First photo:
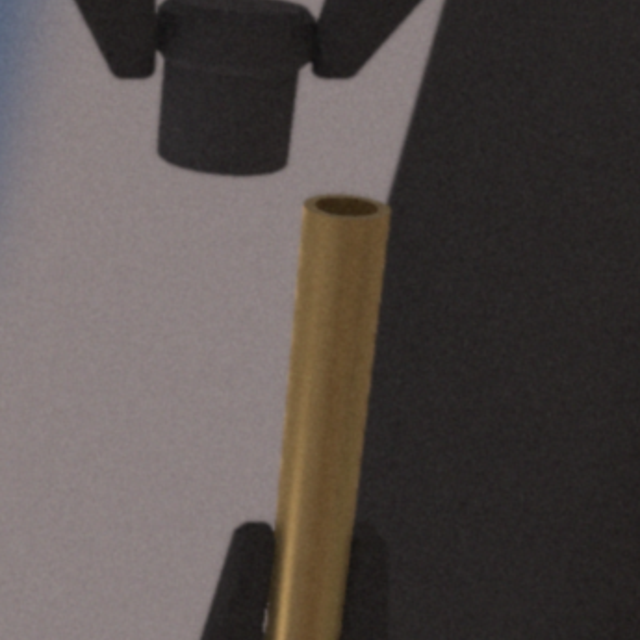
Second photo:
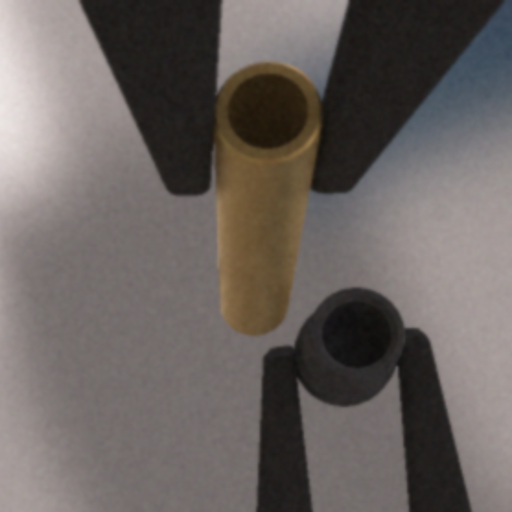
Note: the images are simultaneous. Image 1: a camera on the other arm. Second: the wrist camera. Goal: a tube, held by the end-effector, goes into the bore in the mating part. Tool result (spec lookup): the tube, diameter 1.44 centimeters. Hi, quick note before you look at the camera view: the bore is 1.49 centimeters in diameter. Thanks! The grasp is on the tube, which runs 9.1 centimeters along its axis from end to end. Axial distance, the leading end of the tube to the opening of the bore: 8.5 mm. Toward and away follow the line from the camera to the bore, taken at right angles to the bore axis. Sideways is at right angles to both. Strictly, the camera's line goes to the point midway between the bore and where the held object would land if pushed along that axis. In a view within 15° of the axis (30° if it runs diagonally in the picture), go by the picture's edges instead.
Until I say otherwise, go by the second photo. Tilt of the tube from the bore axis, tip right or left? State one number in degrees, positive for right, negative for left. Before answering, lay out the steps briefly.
Tip at [254, 302]
50 mm back along its center line: [260, 219]
If it were straight, that would be at [272, 218]
The difference has a component of 11.2 px left
At about 5.99 px/mm, that's 11.2 / 5.99 = 1.9 mm
Its back end leans asin(1.9 / 50) = 2° that way, so its tip points right
=> 2

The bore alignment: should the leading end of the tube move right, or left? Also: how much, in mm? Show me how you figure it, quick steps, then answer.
Tip at [254, 302], bore at [357, 333]
Gap along the axis ≈ 8.5 mm
Pushed straight in, it lands at [251, 313]
Its miss has a component of 105.2 px left
Scale that way ≈ 4.63 px/mm
Offset = 105.2 / 4.63 = 22.7 mm
=> Right, 22.7 mm

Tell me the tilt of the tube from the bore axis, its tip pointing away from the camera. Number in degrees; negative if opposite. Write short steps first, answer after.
Tip at [254, 302]
50 mm back along its center line: [260, 219]
If it were straight, that would be at [272, 218]
The difference has a component of 5.8 px closer to the camera
At about 5.75 px/mm, that's 5.8 / 5.75 = 1.0 mm
Its back end leans asin(1.0 / 50) = 1° that way, so its tip points farther from the camera
=> 1
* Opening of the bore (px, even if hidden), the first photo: [221, 158]
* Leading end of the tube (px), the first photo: [346, 206]
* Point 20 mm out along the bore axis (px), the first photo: [209, 277]
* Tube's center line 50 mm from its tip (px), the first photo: [319, 468]
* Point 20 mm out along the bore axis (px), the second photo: [372, 307]
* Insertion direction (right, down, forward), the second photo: [0.03, 0.17, 0.98]
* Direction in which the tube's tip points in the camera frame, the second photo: [0.07, 0.17, 0.98]
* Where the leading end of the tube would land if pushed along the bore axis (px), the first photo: [353, 157]
